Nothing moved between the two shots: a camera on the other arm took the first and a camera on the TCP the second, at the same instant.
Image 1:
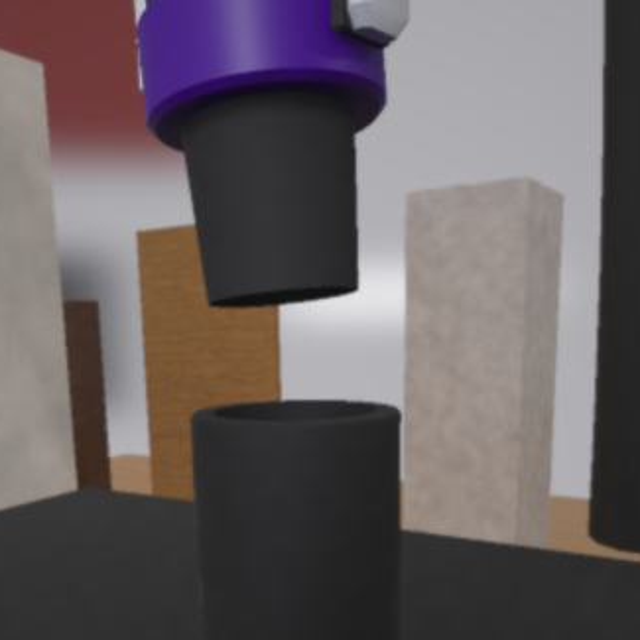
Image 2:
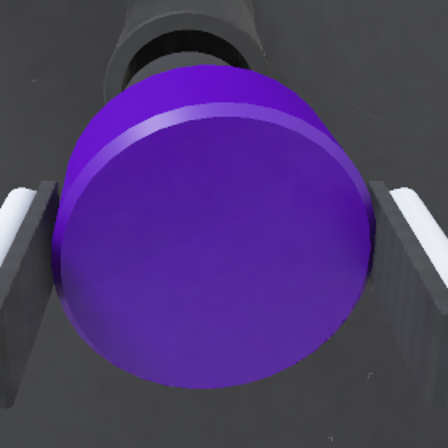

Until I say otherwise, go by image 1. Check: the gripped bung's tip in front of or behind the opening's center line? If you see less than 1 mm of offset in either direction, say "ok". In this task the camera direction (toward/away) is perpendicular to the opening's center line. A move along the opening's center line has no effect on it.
In front

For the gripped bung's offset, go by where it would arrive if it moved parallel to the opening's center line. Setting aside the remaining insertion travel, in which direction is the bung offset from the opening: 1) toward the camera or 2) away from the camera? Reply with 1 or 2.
1

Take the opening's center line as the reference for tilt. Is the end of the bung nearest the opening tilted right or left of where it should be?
right

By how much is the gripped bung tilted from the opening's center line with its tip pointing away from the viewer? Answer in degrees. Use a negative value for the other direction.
-4

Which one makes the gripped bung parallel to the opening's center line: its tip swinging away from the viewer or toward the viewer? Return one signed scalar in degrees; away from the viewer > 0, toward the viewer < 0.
4
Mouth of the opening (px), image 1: (295, 410)
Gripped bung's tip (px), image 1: (283, 298)
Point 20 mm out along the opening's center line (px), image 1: (292, 268)
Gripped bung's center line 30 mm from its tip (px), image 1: (262, 71)
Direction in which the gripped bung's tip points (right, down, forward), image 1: [0.09, 0.99, 0.13]
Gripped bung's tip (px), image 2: (187, 118)
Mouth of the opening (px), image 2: (188, 94)
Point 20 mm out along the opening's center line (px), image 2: (187, 141)
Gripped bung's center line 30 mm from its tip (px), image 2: (210, 224)
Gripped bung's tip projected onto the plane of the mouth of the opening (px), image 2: (187, 83)
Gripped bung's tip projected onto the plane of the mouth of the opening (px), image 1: (286, 411)
